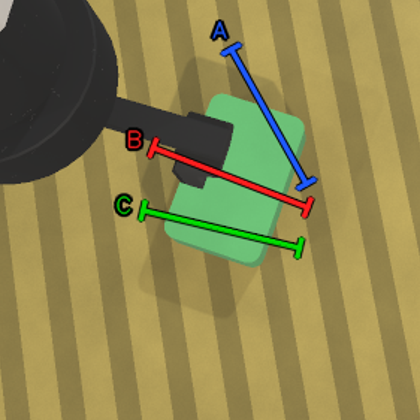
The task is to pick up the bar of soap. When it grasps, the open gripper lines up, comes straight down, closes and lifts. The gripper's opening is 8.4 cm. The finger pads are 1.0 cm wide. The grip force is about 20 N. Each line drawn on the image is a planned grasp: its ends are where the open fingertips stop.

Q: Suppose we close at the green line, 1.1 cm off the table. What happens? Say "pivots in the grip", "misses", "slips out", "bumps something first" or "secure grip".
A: secure grip
